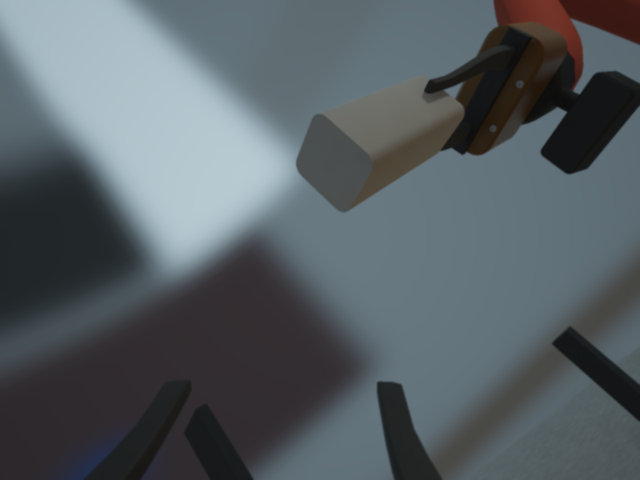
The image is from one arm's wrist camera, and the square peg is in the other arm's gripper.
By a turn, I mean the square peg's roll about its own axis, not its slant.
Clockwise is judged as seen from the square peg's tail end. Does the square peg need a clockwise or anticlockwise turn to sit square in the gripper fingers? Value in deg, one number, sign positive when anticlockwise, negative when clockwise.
-8.0
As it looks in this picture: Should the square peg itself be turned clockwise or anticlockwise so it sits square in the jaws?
anticlockwise
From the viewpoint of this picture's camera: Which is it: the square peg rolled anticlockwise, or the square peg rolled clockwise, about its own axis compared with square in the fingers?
clockwise
